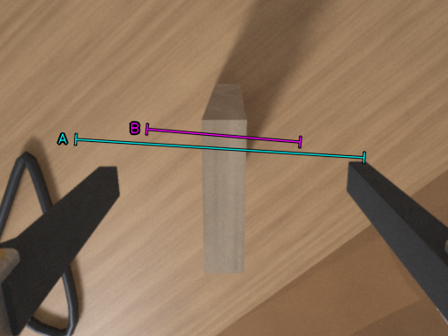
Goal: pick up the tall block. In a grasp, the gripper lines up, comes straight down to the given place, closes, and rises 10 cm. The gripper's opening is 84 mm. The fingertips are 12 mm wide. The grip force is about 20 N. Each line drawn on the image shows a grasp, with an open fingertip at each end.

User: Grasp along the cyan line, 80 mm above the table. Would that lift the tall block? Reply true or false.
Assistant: false
